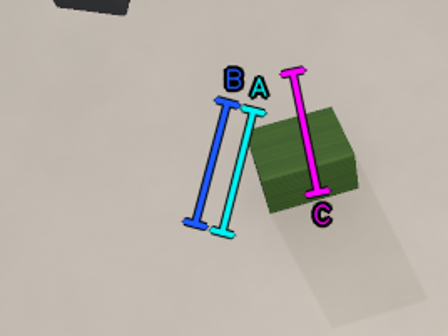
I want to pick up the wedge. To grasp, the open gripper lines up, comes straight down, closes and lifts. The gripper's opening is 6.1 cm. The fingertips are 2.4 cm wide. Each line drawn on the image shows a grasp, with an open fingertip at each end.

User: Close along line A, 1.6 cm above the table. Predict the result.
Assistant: It slips out of the fingers as they lift.
